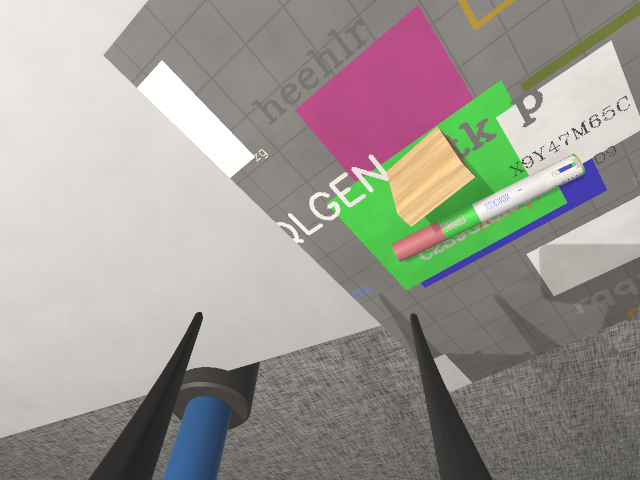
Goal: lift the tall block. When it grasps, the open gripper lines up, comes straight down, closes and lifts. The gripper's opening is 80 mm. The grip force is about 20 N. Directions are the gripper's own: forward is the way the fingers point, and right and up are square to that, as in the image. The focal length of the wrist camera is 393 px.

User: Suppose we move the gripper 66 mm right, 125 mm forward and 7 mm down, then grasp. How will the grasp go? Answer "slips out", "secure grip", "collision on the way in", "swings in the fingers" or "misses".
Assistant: secure grip

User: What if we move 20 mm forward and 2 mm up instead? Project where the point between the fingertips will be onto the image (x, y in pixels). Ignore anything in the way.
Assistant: (308, 278)

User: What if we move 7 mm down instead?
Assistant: (306, 328)

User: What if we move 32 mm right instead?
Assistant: (389, 316)

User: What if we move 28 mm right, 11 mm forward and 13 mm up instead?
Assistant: (377, 271)
